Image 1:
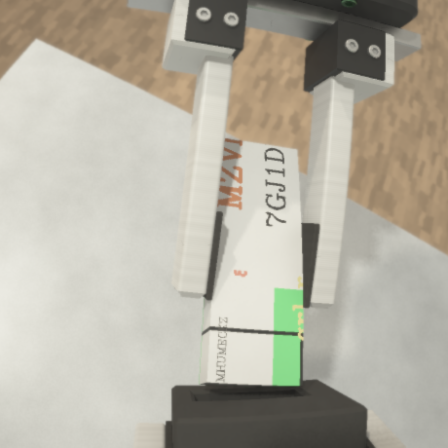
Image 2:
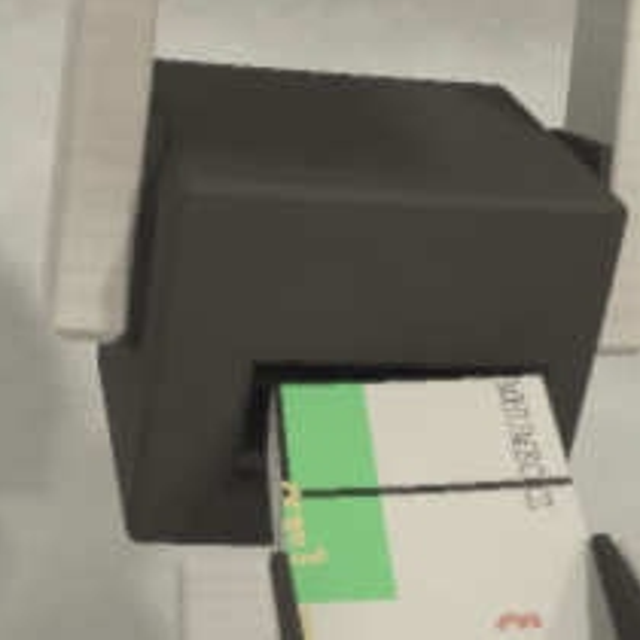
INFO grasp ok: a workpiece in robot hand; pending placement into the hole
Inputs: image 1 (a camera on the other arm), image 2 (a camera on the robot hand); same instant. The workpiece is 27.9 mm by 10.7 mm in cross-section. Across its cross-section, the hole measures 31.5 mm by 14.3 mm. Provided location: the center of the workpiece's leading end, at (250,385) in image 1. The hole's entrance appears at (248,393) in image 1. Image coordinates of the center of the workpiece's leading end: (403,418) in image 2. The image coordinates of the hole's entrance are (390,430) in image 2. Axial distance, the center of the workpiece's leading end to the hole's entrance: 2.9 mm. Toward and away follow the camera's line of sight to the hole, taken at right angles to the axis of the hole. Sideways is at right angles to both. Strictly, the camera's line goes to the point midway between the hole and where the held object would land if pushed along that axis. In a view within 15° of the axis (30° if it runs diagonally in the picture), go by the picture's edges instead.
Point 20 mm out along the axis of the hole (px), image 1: (248,326)
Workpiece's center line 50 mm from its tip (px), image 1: (254,225)
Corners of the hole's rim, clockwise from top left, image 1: (193,390), (294,385), (307,394), (196,400)
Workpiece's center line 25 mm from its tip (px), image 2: (436,602)
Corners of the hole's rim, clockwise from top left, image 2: (256,368), (540,374), (513,484), (236,483)
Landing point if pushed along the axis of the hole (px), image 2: (396,405)
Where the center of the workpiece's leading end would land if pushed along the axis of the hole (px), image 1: (250,395)
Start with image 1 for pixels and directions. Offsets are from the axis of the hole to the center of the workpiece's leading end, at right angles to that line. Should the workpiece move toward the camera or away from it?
away
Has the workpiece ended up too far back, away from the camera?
No
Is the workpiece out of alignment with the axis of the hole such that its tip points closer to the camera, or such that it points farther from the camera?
Closer
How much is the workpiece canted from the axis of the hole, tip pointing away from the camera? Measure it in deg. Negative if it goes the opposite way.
-15
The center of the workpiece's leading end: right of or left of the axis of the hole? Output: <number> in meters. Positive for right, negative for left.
0.0005
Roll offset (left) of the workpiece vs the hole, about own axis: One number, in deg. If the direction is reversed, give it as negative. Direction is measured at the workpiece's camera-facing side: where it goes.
-8
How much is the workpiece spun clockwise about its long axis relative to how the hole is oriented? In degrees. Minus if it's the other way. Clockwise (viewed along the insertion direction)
-8
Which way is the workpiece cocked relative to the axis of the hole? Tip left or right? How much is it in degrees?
Left, 2°
